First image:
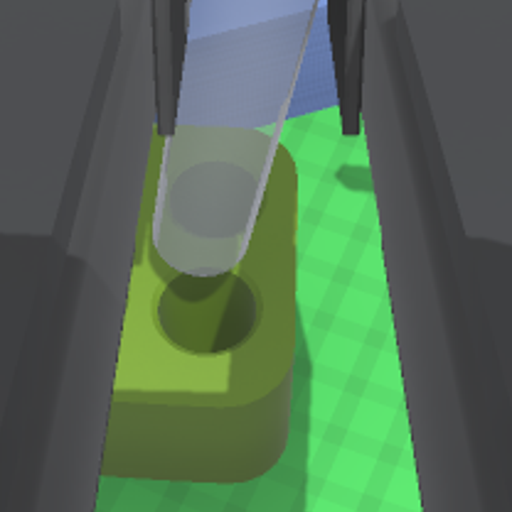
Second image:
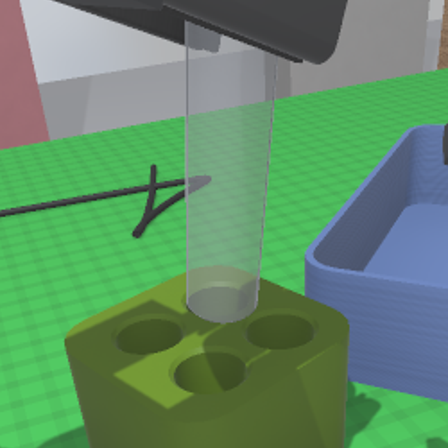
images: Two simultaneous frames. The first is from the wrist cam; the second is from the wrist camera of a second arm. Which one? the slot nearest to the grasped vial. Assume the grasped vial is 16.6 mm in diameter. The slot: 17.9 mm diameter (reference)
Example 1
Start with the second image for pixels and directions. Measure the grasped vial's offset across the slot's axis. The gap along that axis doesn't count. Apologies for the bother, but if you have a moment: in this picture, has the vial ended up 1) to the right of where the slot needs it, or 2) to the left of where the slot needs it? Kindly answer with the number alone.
1
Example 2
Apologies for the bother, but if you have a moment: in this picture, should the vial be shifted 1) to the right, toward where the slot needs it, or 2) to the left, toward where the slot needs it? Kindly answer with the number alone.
2
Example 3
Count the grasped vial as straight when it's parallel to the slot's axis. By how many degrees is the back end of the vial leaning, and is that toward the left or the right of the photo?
6°, toward the right.
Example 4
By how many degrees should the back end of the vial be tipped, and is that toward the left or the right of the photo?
6°, toward the left.
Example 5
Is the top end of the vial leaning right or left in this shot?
Right.
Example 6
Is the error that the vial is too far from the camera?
Yes
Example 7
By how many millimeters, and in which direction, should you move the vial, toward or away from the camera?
4.7 mm toward the camera
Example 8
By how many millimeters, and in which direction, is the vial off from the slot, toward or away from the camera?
4.7 mm away from the camera
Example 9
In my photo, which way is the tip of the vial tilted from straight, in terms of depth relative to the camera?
Away from the camera
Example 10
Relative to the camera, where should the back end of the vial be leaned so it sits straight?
Away from the camera
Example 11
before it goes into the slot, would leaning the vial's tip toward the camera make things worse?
no
